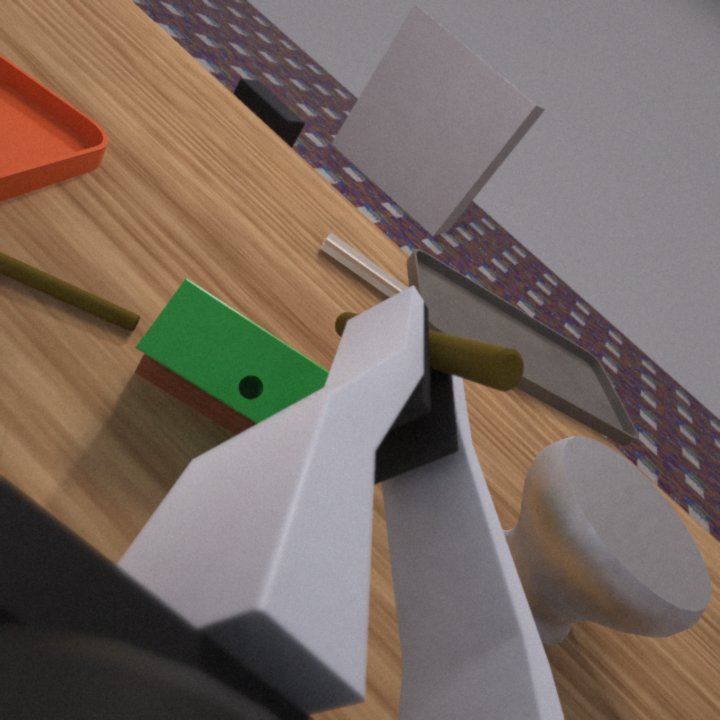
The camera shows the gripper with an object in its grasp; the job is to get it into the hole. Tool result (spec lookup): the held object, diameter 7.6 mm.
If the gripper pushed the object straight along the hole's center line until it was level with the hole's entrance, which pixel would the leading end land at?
(320, 341)
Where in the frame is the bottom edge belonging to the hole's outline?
(250, 399)
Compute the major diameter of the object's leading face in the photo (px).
21
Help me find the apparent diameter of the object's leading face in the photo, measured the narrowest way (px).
19
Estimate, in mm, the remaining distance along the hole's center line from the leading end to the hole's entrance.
Can't tell exactly when looking along the axis: roughly 33 to 53 mm. A side view would settle it.
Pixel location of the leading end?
(346, 324)
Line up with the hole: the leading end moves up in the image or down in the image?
Down
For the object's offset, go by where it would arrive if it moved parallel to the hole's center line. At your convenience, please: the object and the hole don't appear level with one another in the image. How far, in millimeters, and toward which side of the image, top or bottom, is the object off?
Toward the top, 16.7 mm
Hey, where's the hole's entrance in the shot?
(250, 387)
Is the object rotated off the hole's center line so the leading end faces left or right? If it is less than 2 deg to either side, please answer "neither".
Left
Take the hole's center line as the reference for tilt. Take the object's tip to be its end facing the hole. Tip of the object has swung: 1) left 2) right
1
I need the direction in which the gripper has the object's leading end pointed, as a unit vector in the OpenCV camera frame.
[-0.45, -0.17, 0.88]
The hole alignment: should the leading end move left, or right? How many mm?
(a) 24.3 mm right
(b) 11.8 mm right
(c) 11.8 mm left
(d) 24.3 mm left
d
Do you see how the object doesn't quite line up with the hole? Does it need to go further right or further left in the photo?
It needs to go further left.
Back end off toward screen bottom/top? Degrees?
Toward screen bottom, 14°
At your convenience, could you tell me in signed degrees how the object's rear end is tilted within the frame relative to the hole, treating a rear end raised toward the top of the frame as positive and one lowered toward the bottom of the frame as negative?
-14°
